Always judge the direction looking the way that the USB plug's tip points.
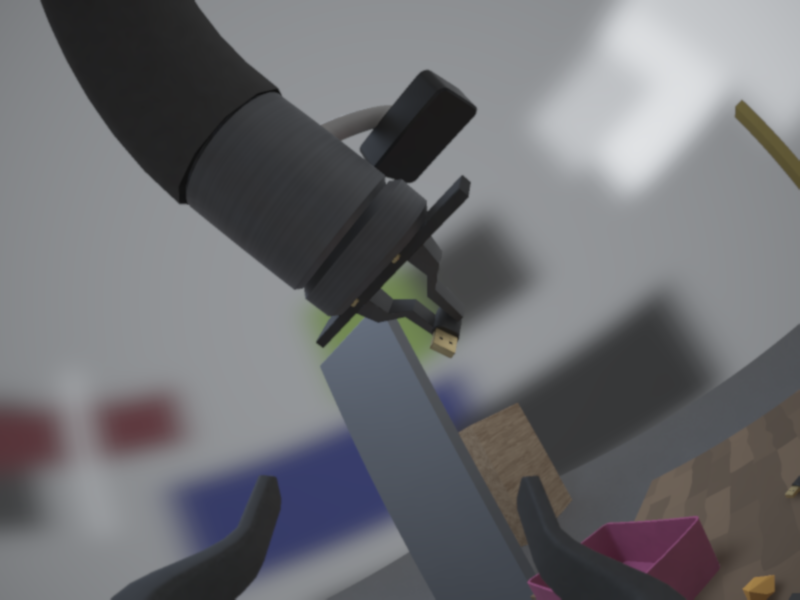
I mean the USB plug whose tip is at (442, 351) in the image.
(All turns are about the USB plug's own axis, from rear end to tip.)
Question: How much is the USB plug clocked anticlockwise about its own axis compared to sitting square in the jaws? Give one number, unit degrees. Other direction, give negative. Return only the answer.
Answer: -15
